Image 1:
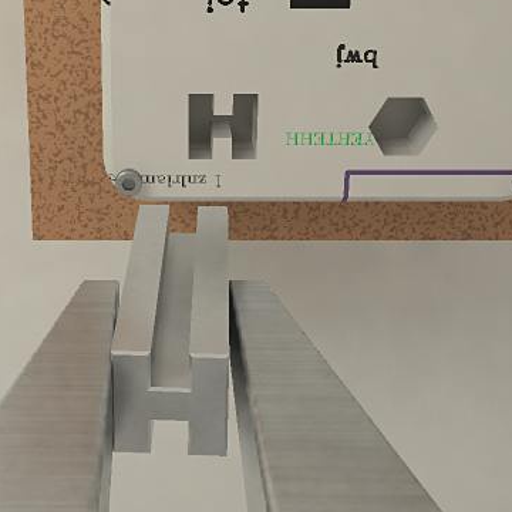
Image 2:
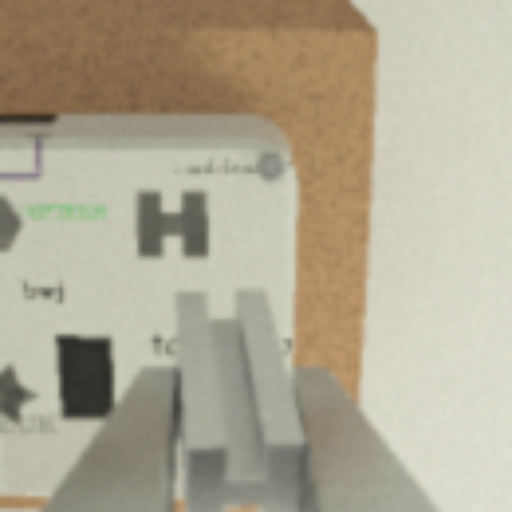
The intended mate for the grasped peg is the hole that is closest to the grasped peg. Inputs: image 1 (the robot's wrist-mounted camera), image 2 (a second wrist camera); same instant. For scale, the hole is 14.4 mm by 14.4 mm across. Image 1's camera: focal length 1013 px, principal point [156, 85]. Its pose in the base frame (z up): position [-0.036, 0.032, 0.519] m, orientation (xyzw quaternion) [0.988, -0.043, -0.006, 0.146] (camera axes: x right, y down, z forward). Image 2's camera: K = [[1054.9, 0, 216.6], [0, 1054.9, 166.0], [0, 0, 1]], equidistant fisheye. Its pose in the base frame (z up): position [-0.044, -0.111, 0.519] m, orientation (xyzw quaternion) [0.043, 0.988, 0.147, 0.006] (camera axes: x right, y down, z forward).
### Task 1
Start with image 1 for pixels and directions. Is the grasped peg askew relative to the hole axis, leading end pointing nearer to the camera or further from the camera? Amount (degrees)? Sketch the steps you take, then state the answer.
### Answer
If it were straight, the grasped peg would be seen about 26° from end-on
It's seen about 25° from end-on
Its back end leans 26 - 25 = 1° nearer to the camera, so its leading end points further from the camera
Answer: 1 degree further
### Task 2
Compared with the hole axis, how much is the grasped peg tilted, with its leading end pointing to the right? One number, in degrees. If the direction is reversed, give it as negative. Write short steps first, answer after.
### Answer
Leading end at [183, 244]
30 mm back along its center line: [174, 343]
If it were straight, that would be at [189, 345]
The difference has a component of 14.1 px to the left
At about 7.61 px/mm, that's 14.1 / 7.61 = 1.9 mm
Its back end leans asin(1.9 / 30) = 4° that way, so its leading end points to the right
Answer: 4
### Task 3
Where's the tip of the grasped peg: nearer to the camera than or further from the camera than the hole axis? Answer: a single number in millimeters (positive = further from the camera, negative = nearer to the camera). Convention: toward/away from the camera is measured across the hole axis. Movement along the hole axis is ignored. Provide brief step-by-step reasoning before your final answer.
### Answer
Image 1: leading end at [183, 244], hole at [222, 126]
Image 2: leading end at [220, 330], hole at [172, 224]
Let g be the gap along the axis, d the offset away from image 1's camera, and s the offset to the right in image 1
s ≈ -9.7 mm
In image 1 it looks 17.3 mm out along the axis: 0.33 g + 0.94 d + 0.06 s = 17.3
In image 2 it looks 15.5 mm out along the axis: 0.35 g - 0.91 d + 0.23 s = 15.5
Solving: g = 52.3 mm, d = 0.6 mm
Answer: 0.6
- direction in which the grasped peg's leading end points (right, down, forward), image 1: [0.06, -0.28, 0.96]
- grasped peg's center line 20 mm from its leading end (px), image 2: [229, 394]
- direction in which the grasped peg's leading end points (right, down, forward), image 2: [-0.06, -0.30, 0.95]
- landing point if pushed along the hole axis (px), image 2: [219, 216]
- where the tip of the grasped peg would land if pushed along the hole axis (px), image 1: [177, 134]
